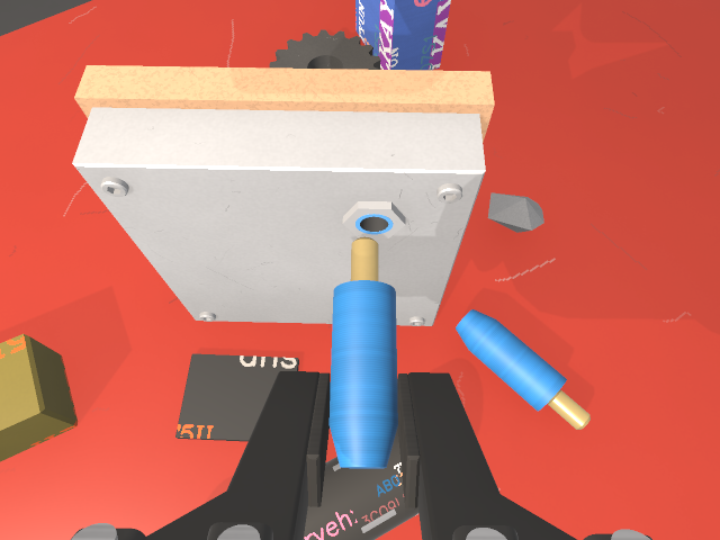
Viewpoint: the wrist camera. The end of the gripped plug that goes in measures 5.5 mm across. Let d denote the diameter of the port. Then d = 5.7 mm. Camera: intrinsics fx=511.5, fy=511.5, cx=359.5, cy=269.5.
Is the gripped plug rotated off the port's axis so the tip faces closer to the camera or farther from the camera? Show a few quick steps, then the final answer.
If it were straight, the gripped plug would be seen about 60° from end-on
It's seen about 63° from end-on
Its rear end leans 63 - 60 = 3° farther from the camera, so its tip points closer to the camera
Answer: Closer
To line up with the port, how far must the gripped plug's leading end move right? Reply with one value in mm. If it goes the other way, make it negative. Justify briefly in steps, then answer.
Tip at (364, 241), port at (374, 224)
Gap along the axis ≈ 2.1 mm
Pushed straight in, it lands at (365, 232)
Its miss has a component of 8.8 px left
Scale that way ≈ 4.95 px/mm
Offset = 8.8 / 4.95 = 1.8 mm
Answer: 1.8
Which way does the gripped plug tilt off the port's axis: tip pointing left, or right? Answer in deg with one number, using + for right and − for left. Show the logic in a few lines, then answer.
Tip at (364, 241)
30 mm back along its center line: (363, 390)
If it were straight, that would be at (361, 388)
The difference has a component of 2.6 px right
At about 5.62 px/mm, that's 2.6 / 5.62 = 0.5 mm
Its rear end leans asin(0.5 / 30) = 1° that way, so its tip points left
Answer: -1
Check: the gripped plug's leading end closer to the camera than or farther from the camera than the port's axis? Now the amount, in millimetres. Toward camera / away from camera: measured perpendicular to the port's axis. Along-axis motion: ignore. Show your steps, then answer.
Tip at (364, 241), port at (374, 224)
Gap along the axis ≈ 2.1 mm
Pushed straight in, it lands at (365, 232)
Its miss has a component of 8.4 px farther from the camera
Scale that way ≈ 2.62 px/mm
Offset = 8.4 / 2.62 = 3.2 mm
Answer: 3.2 mm farther
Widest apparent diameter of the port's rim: 28 px
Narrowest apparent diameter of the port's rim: 15 px
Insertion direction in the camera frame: [0.03, -0.89, 0.46]
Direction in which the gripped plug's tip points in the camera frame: [0.01, -0.92, 0.40]
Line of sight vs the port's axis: 58 deg
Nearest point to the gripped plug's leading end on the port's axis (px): (373, 233)
